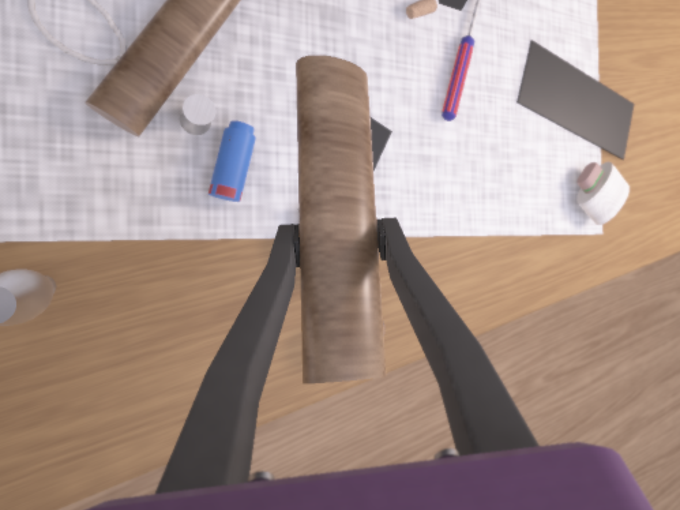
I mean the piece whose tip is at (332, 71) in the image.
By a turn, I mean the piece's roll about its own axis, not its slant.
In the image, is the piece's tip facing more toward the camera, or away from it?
away

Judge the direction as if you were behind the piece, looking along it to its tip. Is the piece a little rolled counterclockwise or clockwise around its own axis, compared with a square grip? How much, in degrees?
30° clockwise
